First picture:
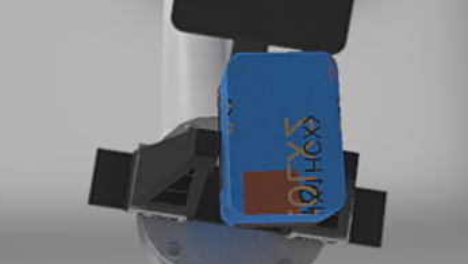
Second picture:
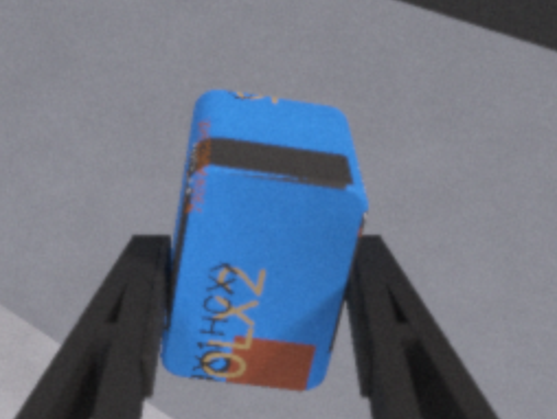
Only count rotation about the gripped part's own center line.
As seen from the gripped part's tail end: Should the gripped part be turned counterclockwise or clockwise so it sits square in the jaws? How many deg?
Counterclockwise, 10°
